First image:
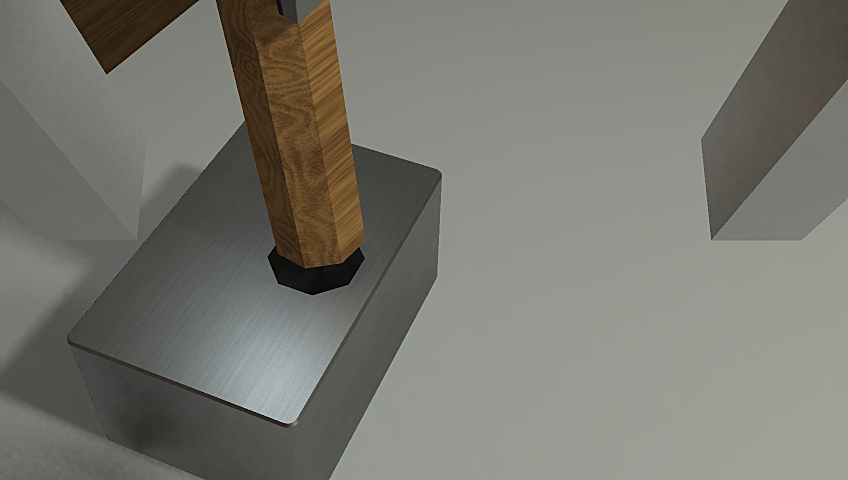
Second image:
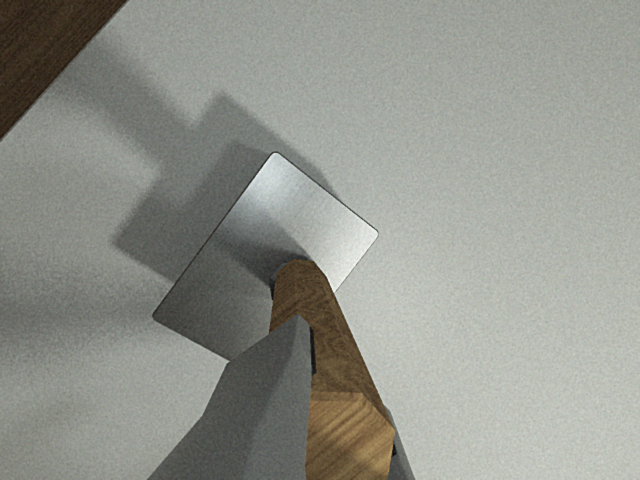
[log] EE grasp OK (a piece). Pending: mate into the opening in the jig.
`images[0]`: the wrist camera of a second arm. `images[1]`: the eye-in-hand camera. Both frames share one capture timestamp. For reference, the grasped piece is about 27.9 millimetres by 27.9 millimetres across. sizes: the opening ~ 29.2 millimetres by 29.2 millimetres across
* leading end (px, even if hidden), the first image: [320, 236]
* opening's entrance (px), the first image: [316, 257]
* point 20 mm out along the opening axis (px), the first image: [312, 214]
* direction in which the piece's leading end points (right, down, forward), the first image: [0.06, 0.70, 0.72]
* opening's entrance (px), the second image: [295, 285]
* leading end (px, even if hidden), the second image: [300, 283]
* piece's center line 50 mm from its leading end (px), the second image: [305, 319]
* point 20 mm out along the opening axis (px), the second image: [298, 299]
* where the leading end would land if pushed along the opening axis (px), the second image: [299, 280]
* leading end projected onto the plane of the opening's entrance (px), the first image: [321, 248]
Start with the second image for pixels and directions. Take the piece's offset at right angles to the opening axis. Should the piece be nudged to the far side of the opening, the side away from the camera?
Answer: Yes
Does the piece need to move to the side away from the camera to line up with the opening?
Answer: Yes
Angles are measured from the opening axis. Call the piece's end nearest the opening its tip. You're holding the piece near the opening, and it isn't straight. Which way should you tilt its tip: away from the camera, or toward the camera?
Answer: toward
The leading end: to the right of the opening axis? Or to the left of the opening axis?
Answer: right
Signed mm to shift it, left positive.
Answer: 3.3 mm
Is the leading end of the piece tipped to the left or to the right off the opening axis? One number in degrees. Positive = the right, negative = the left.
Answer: 3
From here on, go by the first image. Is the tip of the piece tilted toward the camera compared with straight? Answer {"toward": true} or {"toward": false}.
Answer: {"toward": true}
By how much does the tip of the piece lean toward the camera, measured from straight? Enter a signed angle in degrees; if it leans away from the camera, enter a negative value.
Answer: 3°
